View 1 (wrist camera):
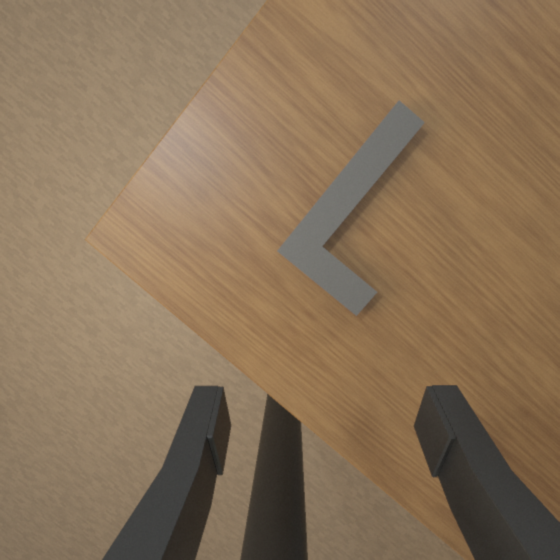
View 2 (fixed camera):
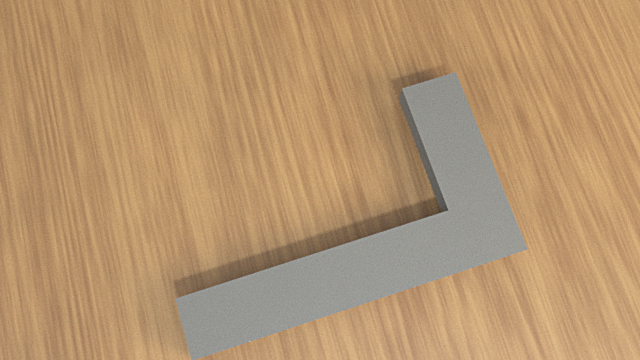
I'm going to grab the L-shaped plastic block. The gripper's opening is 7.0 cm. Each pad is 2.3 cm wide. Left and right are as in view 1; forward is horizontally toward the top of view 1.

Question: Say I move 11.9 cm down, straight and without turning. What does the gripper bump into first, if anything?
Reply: Nothing

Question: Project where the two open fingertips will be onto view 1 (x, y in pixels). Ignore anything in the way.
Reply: [260, 322] and [354, 321]

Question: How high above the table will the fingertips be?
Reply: 1.8 cm

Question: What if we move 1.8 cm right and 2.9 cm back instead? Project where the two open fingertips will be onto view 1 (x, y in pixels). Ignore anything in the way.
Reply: [276, 477] and [464, 479]

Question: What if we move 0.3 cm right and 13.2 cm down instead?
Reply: [266, 318] and [354, 317]
